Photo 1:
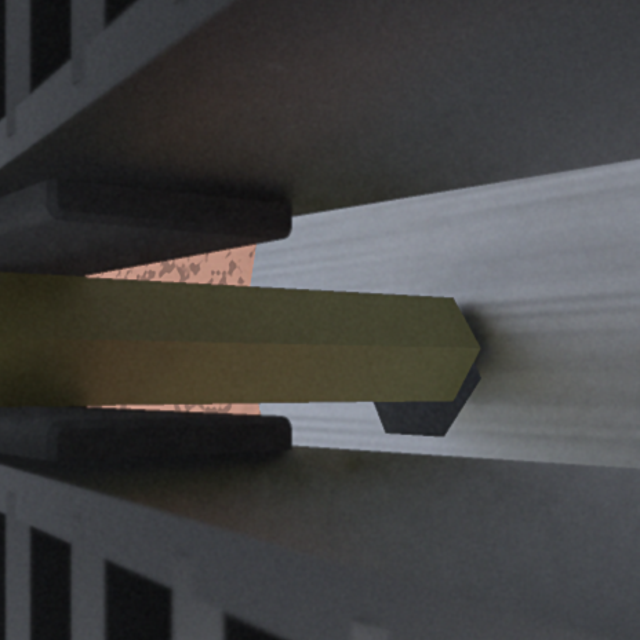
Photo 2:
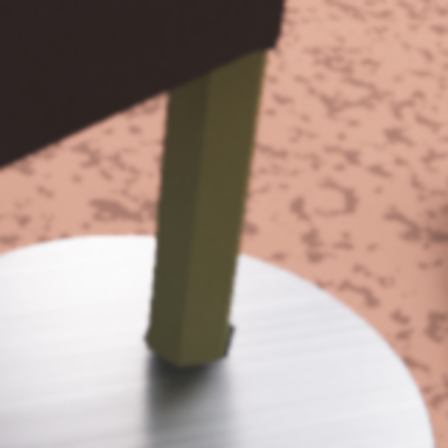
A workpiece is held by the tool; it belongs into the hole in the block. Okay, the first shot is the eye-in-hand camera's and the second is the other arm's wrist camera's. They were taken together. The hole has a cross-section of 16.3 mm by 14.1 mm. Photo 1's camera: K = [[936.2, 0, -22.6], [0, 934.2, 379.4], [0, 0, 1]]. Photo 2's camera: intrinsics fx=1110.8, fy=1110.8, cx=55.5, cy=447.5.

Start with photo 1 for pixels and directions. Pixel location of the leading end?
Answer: (427, 350)
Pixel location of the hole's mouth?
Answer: (418, 378)
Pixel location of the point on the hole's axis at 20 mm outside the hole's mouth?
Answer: (301, 354)
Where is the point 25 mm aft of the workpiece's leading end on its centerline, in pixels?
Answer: (268, 346)
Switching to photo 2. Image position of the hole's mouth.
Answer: (189, 333)
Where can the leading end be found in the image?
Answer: (186, 342)
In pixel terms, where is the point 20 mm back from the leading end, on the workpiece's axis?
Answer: (200, 228)
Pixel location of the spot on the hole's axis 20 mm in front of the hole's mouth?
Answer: (203, 229)
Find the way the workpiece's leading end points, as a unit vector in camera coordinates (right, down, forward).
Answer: [-0.02, 0.78, 0.62]
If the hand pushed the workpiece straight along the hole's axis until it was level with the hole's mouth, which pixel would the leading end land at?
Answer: (186, 348)
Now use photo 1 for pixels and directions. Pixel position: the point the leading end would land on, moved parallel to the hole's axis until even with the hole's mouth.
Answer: (433, 351)
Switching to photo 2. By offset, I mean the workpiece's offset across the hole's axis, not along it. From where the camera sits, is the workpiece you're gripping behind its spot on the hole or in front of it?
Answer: In front
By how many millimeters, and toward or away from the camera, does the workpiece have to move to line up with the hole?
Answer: 3.7 mm away from the camera.
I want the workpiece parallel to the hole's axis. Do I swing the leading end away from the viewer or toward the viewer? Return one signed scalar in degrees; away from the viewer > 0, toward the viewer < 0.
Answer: 7.7
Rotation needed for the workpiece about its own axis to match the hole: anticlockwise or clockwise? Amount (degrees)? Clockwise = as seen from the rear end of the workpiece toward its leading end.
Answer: 0.0°
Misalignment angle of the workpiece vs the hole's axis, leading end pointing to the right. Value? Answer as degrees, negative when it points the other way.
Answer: 1.1
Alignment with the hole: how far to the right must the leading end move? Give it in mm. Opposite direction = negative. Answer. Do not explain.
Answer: 0.2
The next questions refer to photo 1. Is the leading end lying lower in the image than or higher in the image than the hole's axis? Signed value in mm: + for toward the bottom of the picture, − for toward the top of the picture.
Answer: -3.5
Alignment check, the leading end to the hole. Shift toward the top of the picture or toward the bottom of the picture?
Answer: down
